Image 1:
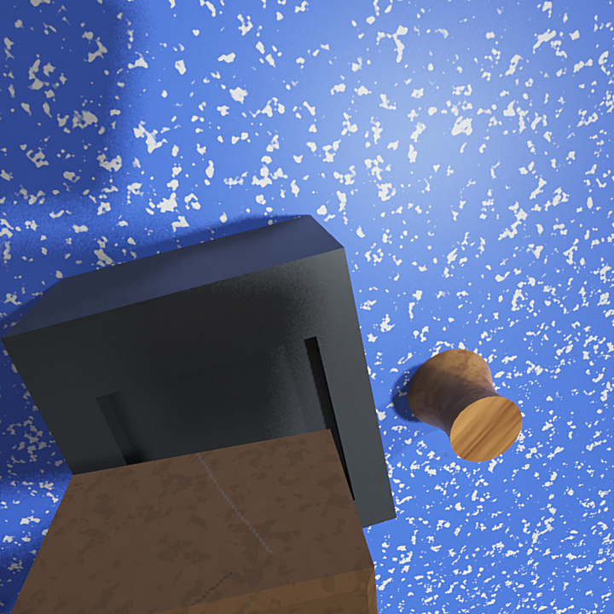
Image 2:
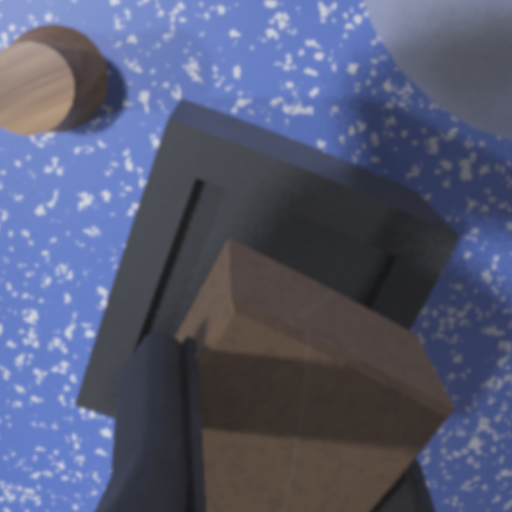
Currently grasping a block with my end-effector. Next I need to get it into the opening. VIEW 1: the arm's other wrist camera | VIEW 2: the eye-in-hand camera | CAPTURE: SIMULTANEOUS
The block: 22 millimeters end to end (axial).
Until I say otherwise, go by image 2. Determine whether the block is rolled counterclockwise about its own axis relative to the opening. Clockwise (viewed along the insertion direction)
No
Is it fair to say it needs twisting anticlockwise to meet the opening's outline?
Yes
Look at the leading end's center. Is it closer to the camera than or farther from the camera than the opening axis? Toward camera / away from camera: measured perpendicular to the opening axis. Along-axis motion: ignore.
Farther
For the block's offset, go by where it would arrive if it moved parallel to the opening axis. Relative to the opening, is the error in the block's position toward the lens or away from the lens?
Away from the lens
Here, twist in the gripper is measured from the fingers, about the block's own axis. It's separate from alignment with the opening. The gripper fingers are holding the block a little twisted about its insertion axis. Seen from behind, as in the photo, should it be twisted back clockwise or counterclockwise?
Clockwise
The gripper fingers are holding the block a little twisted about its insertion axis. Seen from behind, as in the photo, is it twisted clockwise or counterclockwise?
Counterclockwise
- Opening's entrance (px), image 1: [238, 454]
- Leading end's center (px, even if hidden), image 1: [226, 538]
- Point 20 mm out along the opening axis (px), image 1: [244, 551]
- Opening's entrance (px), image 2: [259, 309]
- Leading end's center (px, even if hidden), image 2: [273, 370]
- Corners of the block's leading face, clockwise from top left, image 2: [231, 245], [406, 334], [305, 474], [144, 405]
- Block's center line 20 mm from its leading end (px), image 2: [283, 451]
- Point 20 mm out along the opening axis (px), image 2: [263, 366]
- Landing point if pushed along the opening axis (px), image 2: [268, 318]
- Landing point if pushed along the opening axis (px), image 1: [224, 453]
